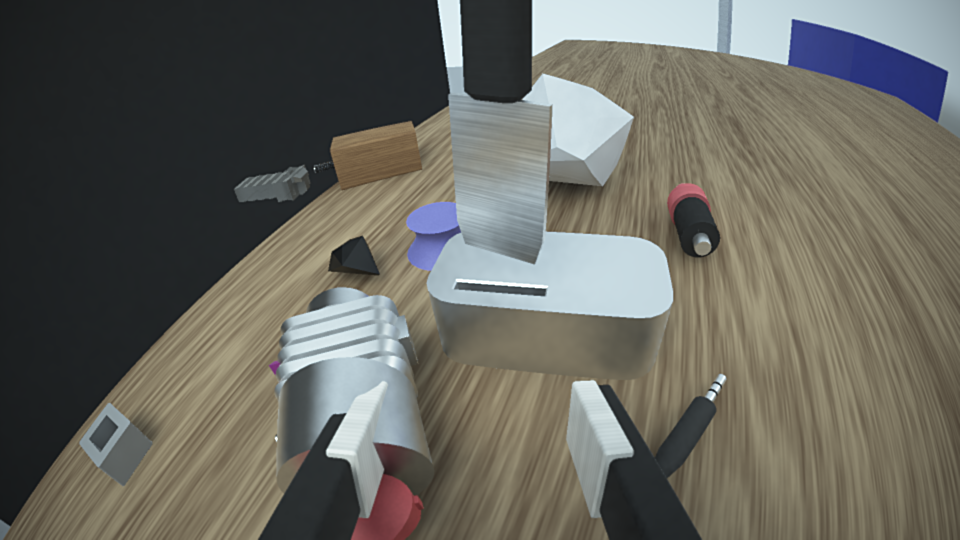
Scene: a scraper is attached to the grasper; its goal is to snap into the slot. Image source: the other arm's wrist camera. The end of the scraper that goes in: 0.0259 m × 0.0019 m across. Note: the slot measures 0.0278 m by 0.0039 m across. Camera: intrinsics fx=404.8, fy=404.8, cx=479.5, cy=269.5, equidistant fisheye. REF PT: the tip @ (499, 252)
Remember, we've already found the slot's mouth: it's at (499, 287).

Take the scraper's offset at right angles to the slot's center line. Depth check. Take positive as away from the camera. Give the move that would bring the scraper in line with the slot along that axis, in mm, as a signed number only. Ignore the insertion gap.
-1
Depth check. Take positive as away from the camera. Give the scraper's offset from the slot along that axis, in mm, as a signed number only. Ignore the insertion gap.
+1
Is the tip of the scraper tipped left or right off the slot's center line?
left
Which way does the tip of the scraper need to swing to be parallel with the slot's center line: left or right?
right
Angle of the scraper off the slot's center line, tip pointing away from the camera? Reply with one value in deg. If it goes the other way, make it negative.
1.1
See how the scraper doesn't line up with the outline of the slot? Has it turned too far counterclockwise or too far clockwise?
clockwise
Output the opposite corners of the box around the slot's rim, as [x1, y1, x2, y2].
[453, 280, 546, 295]
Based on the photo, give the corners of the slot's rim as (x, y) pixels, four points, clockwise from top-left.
(456, 280), (546, 286), (544, 295), (453, 288)
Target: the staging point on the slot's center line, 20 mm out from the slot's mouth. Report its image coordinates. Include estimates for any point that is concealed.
(493, 231)
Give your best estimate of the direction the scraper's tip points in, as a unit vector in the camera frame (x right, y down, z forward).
[0.03, 0.78, 0.62]
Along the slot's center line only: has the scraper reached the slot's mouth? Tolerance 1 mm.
no
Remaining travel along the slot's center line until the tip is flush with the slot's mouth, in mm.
12 mm
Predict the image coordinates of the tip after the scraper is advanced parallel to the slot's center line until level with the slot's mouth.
(502, 285)
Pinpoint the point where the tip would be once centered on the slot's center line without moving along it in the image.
(496, 255)
